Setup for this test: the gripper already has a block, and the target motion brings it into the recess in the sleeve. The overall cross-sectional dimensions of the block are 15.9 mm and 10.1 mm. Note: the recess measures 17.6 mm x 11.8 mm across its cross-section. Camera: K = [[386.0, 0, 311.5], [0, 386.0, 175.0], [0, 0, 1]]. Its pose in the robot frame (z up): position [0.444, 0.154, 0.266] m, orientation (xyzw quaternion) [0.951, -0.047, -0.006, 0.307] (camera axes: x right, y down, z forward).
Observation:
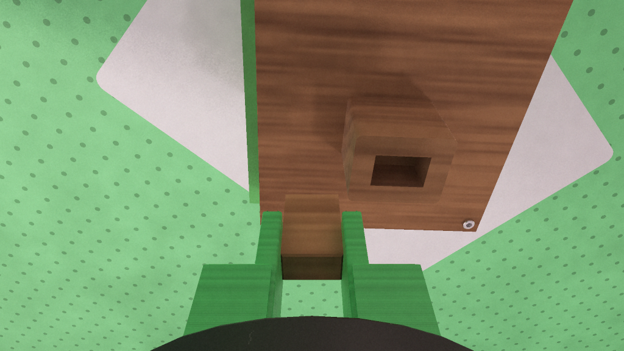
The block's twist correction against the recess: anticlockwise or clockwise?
The twist correction is clockwise.
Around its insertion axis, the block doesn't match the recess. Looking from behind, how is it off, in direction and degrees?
Counter-clockwise by 3°
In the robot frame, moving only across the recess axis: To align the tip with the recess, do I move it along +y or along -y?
+y
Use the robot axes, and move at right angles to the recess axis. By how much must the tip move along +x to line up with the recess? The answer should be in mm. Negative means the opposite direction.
28.8
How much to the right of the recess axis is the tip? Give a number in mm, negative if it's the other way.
-29.0
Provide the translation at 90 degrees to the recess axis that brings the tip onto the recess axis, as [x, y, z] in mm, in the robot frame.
[28.8, 3.6, 0.0]
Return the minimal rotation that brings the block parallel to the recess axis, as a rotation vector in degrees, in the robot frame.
[-1, 1, 0]
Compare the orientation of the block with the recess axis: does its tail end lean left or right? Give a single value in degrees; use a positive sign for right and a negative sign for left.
-1
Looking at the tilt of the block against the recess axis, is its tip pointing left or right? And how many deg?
right, 1 deg
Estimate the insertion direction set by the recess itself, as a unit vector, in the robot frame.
[0.00, 0.00, -1.00]
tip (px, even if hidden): [312, 205]
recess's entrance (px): [400, 171]
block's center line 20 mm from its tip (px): [312, 255]
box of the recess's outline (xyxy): [370, 155, 431, 187]
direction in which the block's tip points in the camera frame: [0.00, -0.60, 0.80]
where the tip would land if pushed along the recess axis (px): [311, 188]
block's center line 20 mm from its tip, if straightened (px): [313, 254]
